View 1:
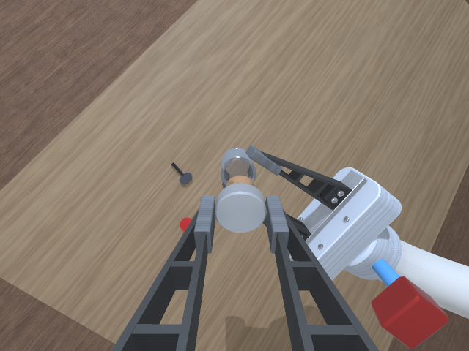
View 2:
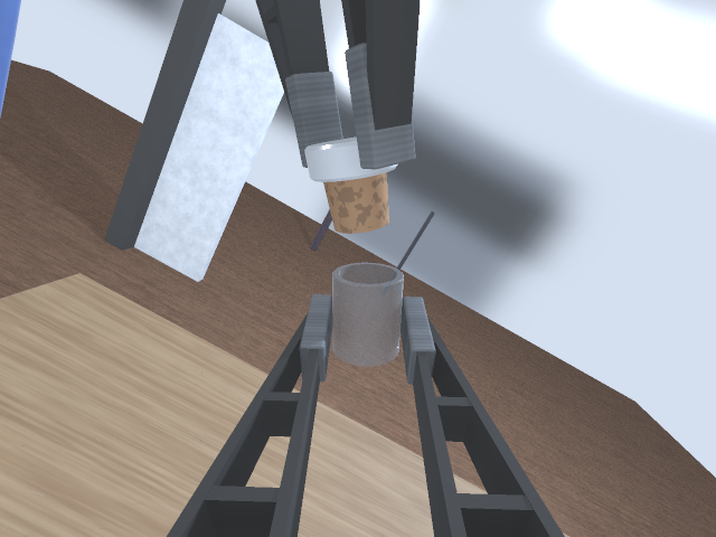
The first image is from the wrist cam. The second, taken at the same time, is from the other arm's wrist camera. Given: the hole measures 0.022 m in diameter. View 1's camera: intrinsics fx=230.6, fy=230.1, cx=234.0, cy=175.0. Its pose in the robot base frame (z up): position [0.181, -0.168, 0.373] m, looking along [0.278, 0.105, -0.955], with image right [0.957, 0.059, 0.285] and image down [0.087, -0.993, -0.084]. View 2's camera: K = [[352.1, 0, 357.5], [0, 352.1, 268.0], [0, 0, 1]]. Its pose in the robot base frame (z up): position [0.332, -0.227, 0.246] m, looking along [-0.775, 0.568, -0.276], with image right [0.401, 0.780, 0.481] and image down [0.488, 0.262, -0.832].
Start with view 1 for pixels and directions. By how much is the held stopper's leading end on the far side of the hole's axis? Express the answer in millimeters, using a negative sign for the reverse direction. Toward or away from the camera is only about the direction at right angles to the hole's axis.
3
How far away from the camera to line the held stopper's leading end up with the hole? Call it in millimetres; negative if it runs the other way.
-3
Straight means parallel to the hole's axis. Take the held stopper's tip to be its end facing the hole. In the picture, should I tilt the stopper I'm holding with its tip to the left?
Yes
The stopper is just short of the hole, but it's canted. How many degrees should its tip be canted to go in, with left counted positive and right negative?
+3.8°
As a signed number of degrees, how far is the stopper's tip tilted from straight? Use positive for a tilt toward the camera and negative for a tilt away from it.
+9.5°
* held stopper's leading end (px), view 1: [239, 187]
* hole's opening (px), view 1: [238, 174]
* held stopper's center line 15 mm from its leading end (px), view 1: [240, 200]
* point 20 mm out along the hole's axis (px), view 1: [240, 183]
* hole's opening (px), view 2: [368, 273]
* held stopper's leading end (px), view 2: [361, 224]
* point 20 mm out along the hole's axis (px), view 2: [369, 220]
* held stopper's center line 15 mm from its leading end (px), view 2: [355, 181]
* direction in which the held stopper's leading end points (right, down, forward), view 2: [0.15, 0.91, 0.38]
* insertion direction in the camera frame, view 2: [-0.02, 0.95, 0.32]
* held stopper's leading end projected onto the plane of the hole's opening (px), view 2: [360, 274]
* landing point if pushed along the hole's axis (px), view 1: [238, 178]
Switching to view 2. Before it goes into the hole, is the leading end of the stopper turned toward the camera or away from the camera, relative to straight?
away
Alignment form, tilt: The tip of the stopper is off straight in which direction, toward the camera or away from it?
The tip is off straight by 4.0° away from the camera.
